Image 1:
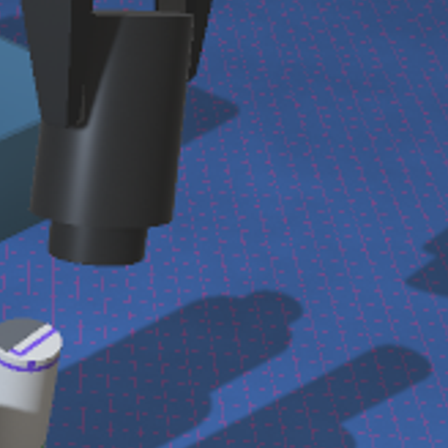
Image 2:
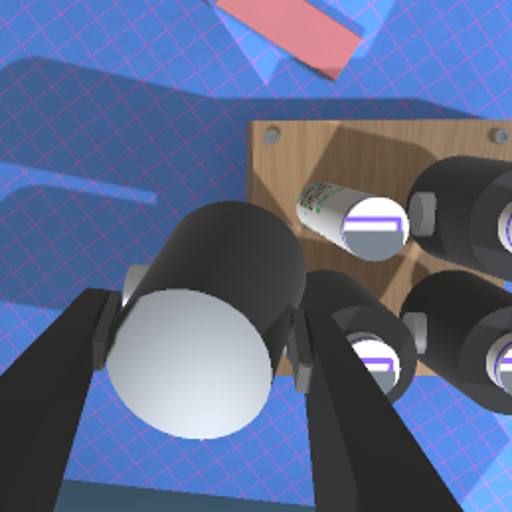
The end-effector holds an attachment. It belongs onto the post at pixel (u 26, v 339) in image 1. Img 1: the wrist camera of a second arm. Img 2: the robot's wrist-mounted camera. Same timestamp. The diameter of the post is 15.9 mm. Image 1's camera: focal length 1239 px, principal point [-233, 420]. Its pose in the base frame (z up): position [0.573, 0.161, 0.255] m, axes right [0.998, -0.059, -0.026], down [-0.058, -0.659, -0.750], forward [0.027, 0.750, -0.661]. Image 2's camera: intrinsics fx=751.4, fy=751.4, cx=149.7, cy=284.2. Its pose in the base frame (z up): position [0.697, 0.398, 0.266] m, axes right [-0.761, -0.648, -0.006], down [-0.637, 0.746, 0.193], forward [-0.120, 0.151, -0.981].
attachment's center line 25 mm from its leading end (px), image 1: [107, 150]
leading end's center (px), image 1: [95, 255]
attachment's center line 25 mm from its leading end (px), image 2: [220, 296]
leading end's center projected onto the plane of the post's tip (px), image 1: [92, 268]
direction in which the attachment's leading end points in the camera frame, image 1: [-0.02, 0.93, 0.36]
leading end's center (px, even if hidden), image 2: [241, 254]
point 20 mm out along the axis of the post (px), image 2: [402, 240]
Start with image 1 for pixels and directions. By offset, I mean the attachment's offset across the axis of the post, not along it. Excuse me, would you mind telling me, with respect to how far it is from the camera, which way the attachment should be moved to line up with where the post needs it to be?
Nearer the camera
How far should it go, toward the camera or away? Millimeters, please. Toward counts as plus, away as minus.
+31.6 mm
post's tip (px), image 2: [376, 229]
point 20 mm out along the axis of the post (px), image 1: [36, 265]
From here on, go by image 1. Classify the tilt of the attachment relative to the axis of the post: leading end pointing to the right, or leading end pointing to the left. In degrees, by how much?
3 degrees right
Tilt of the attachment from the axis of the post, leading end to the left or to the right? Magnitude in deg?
3 degrees right
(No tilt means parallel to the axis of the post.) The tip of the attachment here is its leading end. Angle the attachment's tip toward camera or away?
away
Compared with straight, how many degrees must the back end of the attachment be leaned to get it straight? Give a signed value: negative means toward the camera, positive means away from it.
-20°
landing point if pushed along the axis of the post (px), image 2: [239, 251]
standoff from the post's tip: 4.0 mm
